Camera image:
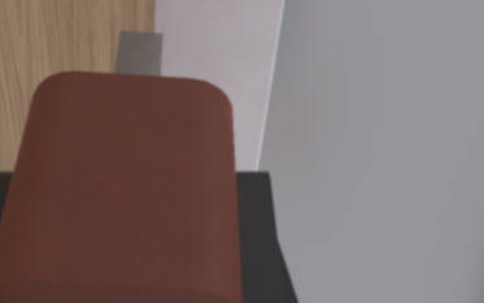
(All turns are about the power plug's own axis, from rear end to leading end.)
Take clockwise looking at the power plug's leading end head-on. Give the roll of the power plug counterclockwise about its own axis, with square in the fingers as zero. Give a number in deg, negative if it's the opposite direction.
4
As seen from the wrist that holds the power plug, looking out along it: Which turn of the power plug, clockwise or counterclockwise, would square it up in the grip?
counterclockwise
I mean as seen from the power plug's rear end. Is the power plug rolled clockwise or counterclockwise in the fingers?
clockwise
